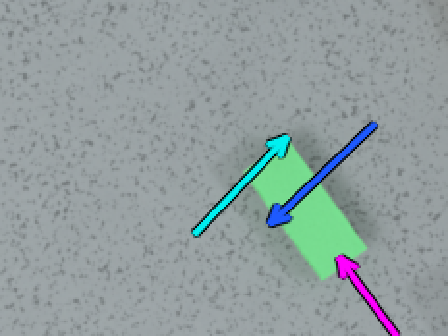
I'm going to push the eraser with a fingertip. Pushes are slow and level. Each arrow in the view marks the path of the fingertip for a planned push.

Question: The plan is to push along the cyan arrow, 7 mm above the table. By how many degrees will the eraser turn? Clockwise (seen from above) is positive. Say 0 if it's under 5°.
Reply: 48
